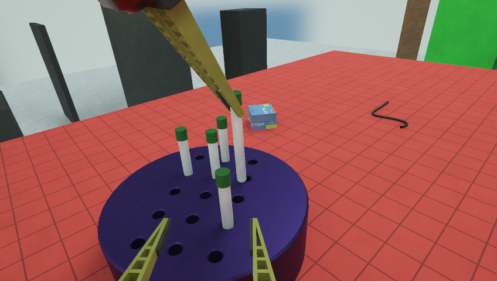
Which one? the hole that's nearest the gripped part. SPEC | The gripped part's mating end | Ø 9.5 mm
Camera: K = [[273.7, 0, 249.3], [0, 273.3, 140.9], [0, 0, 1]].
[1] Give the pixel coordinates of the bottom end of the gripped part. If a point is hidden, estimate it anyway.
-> [241, 179]

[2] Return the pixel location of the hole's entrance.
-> [245, 178]

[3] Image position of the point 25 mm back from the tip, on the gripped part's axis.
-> [240, 159]

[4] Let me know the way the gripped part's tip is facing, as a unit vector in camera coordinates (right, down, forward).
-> [0.05, 0.86, 0.51]

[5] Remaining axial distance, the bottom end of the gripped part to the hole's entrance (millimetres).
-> 0.3 mm

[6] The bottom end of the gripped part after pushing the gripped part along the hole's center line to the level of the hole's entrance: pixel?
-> [241, 179]

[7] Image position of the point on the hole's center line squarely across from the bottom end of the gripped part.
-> [245, 177]
